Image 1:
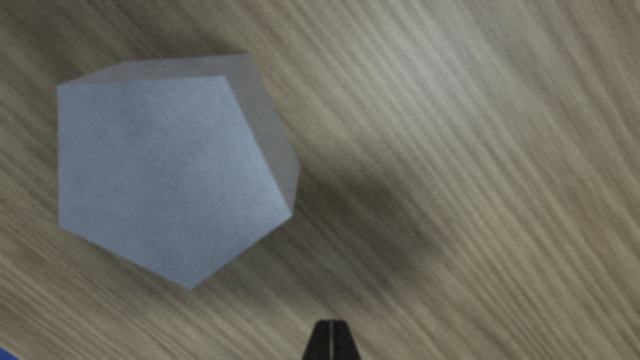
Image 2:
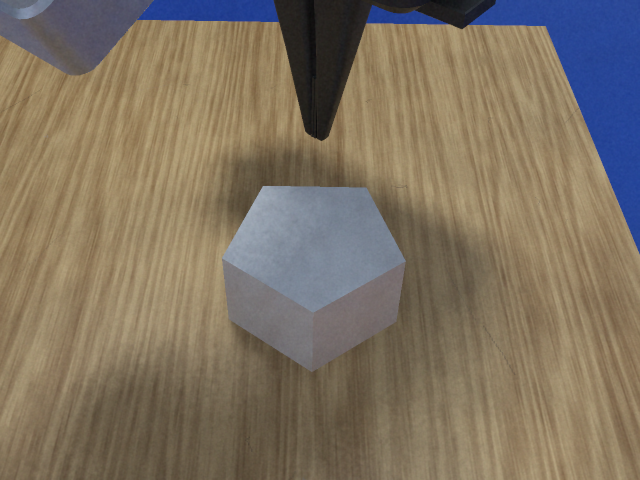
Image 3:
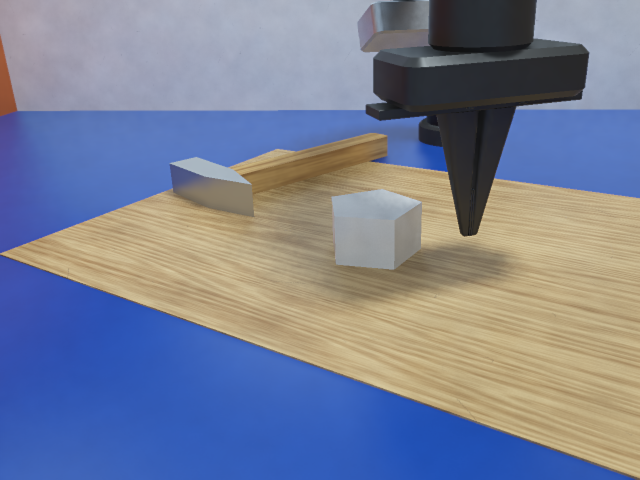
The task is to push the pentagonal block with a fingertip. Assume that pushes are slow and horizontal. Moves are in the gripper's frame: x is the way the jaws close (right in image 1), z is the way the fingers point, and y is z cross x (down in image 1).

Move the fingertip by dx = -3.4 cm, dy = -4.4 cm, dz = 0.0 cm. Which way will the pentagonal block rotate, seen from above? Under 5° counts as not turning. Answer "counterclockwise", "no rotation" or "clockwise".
no rotation
